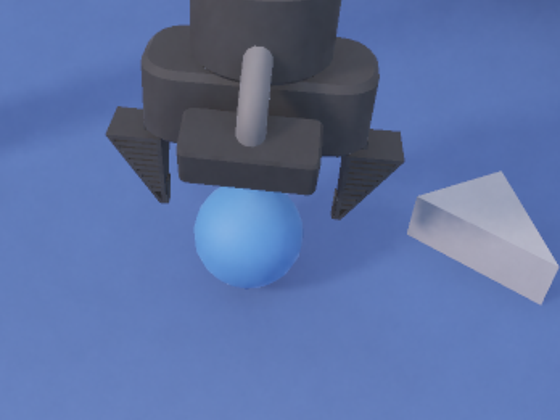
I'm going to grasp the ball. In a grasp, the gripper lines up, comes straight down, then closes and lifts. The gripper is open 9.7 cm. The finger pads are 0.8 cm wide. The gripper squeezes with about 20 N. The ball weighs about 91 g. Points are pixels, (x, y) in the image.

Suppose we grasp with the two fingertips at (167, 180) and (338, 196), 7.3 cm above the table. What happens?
The fingers miss it, and close on air.
